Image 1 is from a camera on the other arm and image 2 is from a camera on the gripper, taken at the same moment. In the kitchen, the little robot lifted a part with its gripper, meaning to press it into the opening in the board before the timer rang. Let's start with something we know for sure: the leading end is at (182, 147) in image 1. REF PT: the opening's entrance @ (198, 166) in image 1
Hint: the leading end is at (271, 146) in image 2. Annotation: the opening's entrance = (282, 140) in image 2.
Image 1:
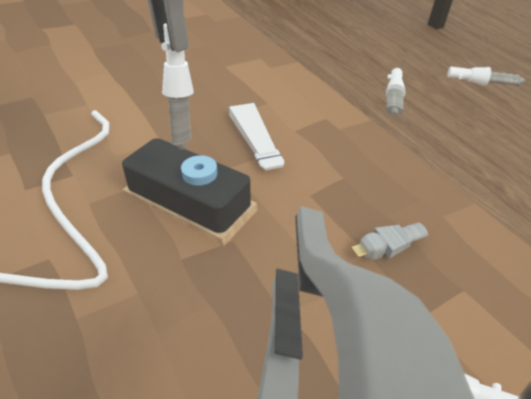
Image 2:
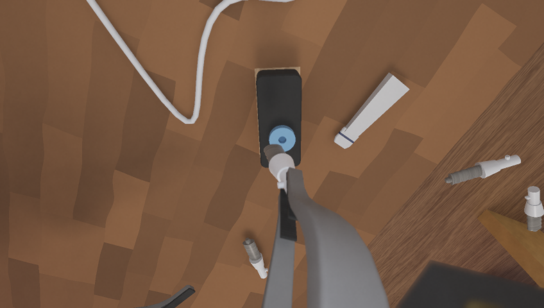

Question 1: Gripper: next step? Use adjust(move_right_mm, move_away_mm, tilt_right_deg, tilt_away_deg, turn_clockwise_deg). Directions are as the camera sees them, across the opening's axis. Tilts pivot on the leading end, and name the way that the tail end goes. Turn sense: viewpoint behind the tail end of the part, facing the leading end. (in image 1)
adjust(8.0, 4.2, -3, -9, 0)

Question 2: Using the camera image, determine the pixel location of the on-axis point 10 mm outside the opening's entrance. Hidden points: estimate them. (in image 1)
(197, 152)

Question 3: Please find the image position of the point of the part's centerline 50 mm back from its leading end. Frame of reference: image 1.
(175, 57)

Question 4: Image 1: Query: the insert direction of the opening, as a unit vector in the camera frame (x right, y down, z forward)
[0.00, 0.74, 0.67]

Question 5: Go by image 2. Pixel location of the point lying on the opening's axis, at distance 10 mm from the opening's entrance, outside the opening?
(283, 145)

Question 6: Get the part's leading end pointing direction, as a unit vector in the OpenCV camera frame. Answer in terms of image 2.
[-0.18, -0.38, 0.91]

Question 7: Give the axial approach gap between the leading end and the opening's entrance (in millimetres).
17.5 mm

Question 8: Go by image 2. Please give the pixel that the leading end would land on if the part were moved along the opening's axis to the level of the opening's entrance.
(271, 137)

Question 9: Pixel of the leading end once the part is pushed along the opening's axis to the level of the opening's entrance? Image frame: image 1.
(185, 172)

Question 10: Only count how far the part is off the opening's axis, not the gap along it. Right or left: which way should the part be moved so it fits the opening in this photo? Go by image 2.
right

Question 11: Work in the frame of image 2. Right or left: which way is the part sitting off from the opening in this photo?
left

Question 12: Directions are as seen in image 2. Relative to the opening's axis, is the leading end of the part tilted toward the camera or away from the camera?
Away
